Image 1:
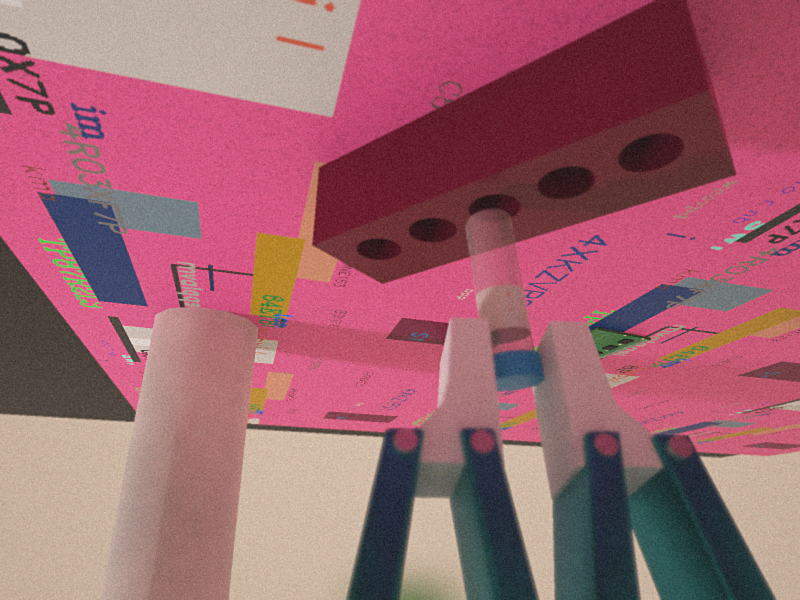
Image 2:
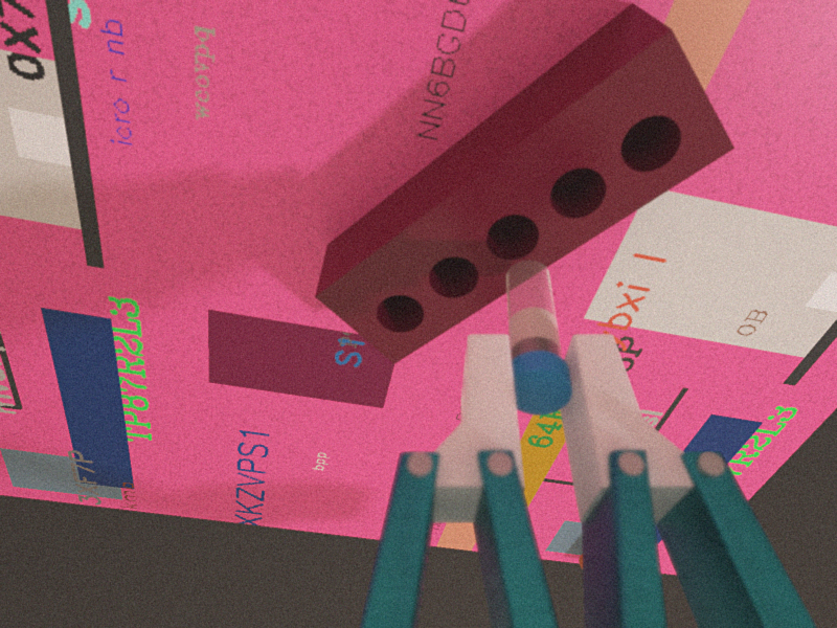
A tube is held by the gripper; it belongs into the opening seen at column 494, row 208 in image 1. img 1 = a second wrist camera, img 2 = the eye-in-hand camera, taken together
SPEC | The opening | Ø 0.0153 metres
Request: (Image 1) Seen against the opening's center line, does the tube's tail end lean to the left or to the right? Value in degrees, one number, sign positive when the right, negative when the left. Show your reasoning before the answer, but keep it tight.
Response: Tip at (487, 220)
30 mm back along its center line: (504, 321)
If it were straight, that would be at (493, 321)
The difference has a component of 10.7 px to the right
At about 4.0 px/mm, that's 10.7 / 4.0 = 2.7 mm
Its tail end leans asin(2.7 / 30) = 5° that way, so its tip points to the left
=> +5
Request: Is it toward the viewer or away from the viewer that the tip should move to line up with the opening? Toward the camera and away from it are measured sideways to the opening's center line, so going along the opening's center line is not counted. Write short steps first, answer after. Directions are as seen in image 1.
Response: Image 1: tip at (487, 220), opening at (494, 208)
Image 2: tip at (527, 276), opening at (512, 238)
Let g be the gap along the axis, d the offset away from image 1's camera, and s the offset to the right in image 1
s ≈ -2.1 mm
In image 1 it looks 2.9 mm out along the axis: 0.85 g + 0.53 d = 2.9
In image 2 it looks 11.7 mm out along the axis: 0.53 g - 0.85 d - 0.06 s = 11.7
Solving: g = 8.6 mm, d = -8.3 mm
=> Away
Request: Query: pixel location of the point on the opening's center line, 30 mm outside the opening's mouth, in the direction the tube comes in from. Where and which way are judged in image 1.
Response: (500, 302)
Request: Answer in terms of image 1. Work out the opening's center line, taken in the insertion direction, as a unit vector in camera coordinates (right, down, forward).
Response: [0.01, -0.92, 0.39]
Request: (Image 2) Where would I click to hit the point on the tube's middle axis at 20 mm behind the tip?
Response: (531, 320)
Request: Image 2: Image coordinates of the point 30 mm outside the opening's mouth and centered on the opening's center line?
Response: (527, 299)
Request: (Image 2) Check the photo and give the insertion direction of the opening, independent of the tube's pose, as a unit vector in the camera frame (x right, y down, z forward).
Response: [0.00, -0.62, 0.79]
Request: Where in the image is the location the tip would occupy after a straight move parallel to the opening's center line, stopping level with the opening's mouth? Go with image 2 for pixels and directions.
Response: (523, 259)
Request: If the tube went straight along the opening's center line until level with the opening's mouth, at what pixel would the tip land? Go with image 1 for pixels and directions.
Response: (486, 193)
